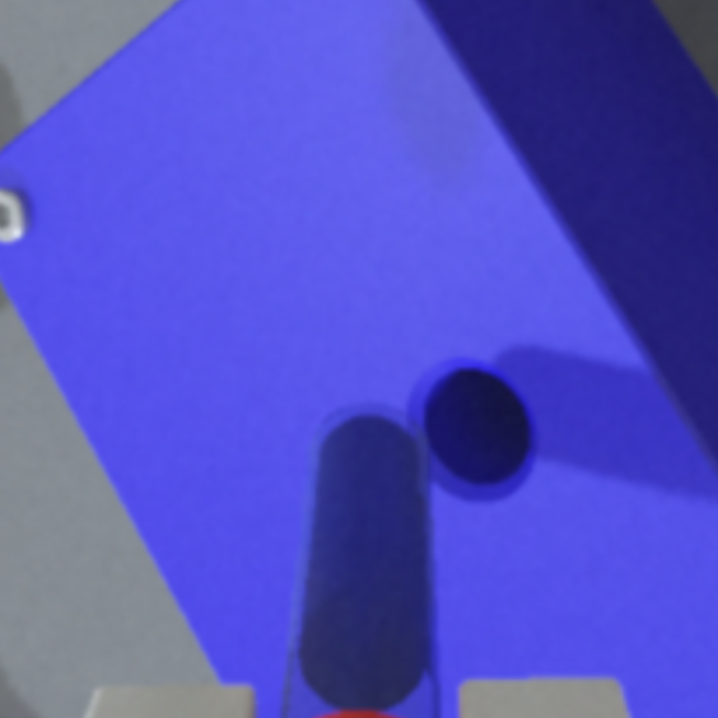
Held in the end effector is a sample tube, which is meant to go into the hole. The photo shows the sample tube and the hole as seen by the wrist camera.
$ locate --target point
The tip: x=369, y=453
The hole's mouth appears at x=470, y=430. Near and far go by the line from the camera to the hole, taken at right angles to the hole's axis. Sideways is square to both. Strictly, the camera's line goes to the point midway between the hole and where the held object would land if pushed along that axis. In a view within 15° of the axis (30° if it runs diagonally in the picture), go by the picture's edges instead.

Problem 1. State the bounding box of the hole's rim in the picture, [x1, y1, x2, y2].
[417, 371, 525, 490]
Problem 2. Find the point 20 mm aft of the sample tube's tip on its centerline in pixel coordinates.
x=364, y=601
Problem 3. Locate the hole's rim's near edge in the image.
x=513, y=401
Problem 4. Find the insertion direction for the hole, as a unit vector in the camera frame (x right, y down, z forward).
[0.46, -0.06, 0.88]
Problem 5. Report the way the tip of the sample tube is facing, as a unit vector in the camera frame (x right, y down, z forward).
[-0.01, -0.17, 0.99]
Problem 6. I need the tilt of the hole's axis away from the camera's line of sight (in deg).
32 degrees
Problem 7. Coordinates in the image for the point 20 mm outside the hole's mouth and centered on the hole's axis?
x=346, y=518
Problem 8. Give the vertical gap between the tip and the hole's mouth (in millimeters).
13.9 mm
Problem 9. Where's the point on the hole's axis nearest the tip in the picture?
x=387, y=489
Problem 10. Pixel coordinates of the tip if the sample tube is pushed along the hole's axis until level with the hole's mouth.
x=453, y=398
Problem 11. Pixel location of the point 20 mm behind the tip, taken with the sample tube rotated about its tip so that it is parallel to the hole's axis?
x=215, y=554
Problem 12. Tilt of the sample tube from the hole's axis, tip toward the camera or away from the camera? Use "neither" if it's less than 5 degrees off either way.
Away
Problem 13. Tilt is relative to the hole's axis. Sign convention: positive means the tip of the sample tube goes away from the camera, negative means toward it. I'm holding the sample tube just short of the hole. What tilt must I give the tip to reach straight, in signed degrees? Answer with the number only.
-19
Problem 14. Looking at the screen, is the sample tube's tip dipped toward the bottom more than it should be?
No
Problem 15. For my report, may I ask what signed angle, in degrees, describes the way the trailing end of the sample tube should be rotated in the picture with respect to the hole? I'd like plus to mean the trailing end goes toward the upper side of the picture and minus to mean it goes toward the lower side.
+22°
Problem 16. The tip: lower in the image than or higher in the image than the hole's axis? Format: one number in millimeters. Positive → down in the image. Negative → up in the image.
-2.8
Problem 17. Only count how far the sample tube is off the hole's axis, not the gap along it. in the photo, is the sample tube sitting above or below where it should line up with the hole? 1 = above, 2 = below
1
